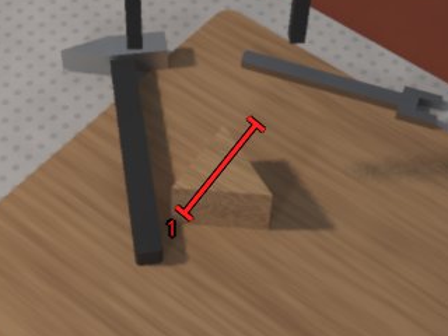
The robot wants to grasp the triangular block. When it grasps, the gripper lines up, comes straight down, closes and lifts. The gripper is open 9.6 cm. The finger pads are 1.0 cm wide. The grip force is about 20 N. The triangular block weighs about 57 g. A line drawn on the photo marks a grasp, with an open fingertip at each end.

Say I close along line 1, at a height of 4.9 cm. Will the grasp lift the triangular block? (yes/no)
no
